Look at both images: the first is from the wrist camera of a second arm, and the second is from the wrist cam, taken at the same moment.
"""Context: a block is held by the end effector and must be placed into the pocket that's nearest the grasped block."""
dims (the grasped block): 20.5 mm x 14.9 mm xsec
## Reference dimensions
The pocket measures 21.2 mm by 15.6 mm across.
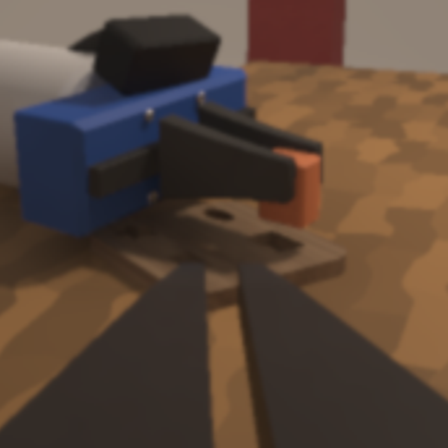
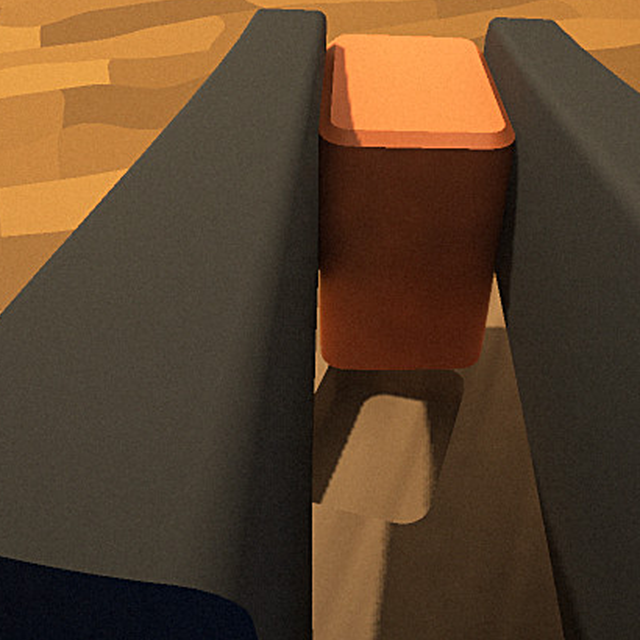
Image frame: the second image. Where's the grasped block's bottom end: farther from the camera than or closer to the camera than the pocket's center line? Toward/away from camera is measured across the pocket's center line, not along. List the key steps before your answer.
The second image: bottom at (396, 302), pocket at (375, 429)
The first image: bottom at (288, 218), pocket at (275, 241)
Let g be the gap along the axis, d the offset away from the second image's camera, and s the offset to the right in the second image
s ≈ 2.7 mm
In the second image it looks 13.0 mm out along the axis: 0.6 g + 0.8 d - 0.02 s = 13.0
In the first image it looks 8.8 mm out along the axis: 0.94 g - 0.18 d - 0.29 s = 8.8
Solving: g = 11.6 mm, d = 7.6 mm
Answer: Farther

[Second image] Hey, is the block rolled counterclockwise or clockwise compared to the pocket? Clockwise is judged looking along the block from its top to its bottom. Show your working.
Across its bottom, its midline runs from (331, 301) to (460, 301)
Matched to the pocket, that would run from (335, 287) to (459, 315)
So it's rolled about 19° counterclockwise
Answer: Counterclockwise

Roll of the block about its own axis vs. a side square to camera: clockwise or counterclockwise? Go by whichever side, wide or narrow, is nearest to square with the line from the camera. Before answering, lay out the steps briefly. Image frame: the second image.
Across its bottom, its midline runs from (331, 301) to (460, 301)
Square to the camera, that would run from (331, 296) to (460, 305)
So it's rolled about 6° counterclockwise
Answer: Counterclockwise

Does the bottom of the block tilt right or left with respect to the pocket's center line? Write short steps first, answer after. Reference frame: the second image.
Bottom at (396, 302)
20 mm back along its center line: (407, 131)
If it were straight, that would be at (393, 132)
The difference has a component of 14.3 px right
At about 11.47 px/mm, that's 14.3 / 11.47 = 1.2 mm
Its top leans asin(1.2 / 20) = 3° that way, so its bottom points left
Answer: Left
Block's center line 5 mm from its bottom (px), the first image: (288, 206)
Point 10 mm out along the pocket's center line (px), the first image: (275, 217)
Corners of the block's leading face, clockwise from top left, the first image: (259, 219), (277, 208), (318, 218), (301, 229)
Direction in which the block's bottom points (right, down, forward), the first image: [0.02, 0.95, 0.30]
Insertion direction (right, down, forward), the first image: [-0.01, 0.97, 0.25]
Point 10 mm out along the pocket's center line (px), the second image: (371, 368)
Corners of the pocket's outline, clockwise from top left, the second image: (337, 346), (469, 372), (423, 529), (267, 489)
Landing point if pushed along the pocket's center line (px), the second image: (397, 376)
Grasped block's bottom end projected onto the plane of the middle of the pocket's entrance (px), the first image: (287, 247)
